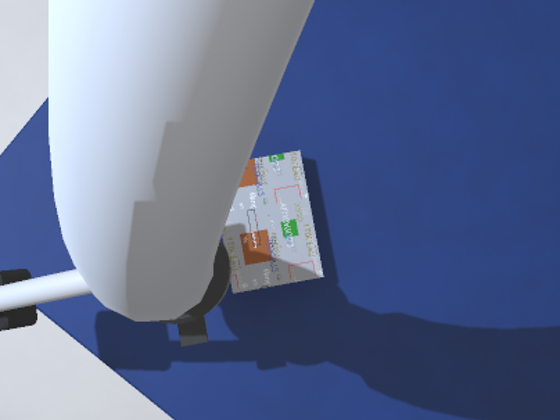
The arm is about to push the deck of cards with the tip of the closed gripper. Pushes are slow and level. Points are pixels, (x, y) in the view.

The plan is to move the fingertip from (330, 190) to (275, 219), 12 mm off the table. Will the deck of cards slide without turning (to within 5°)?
Yes.
